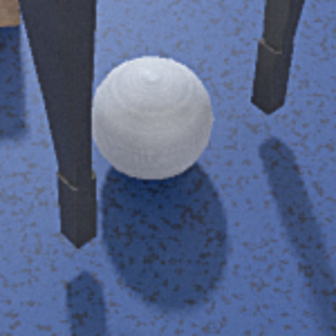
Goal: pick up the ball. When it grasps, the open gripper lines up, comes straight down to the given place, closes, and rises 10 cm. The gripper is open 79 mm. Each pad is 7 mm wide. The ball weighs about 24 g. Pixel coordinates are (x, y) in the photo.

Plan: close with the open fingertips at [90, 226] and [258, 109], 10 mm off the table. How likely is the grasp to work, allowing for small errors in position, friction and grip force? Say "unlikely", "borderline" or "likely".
borderline
